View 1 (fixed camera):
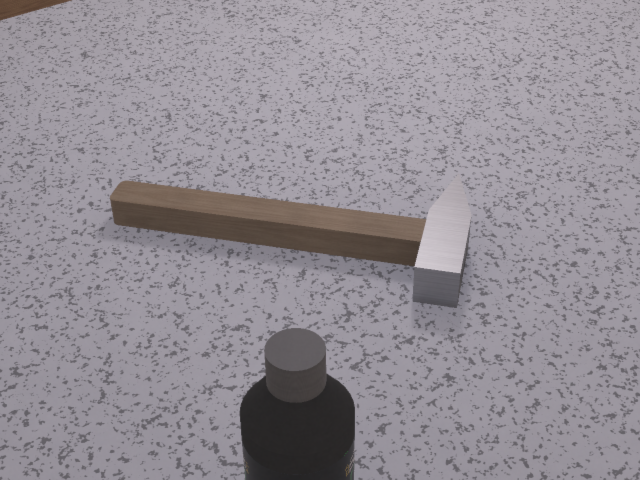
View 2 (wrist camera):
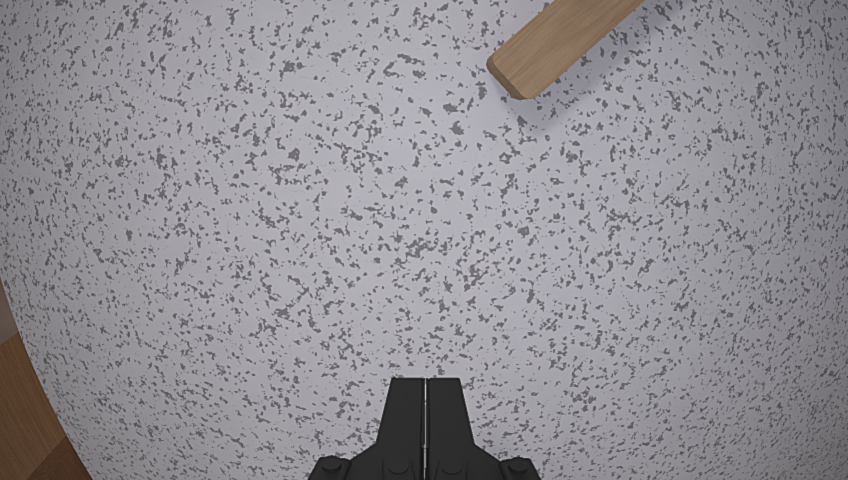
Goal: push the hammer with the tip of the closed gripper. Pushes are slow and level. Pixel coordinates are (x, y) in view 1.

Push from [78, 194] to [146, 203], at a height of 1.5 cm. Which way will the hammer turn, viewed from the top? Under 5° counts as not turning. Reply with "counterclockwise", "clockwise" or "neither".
neither
